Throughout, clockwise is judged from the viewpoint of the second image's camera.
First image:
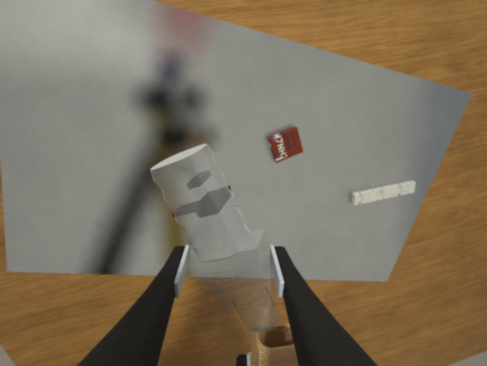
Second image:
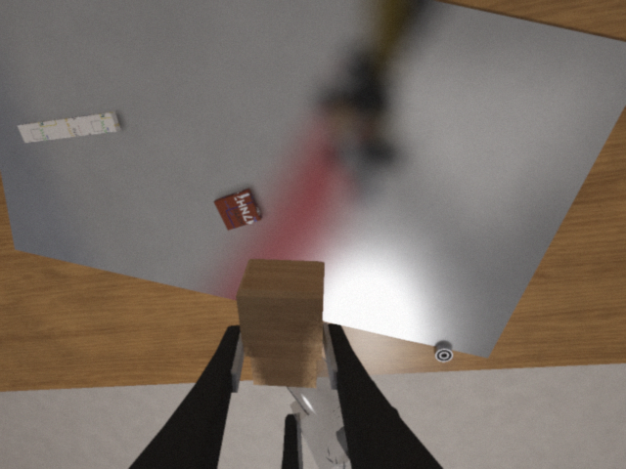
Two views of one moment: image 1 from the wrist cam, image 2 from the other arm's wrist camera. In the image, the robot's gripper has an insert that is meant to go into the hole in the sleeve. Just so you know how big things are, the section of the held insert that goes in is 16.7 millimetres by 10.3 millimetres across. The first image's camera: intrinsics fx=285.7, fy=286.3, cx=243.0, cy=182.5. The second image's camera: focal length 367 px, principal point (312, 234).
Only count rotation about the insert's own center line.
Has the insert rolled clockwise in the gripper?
no
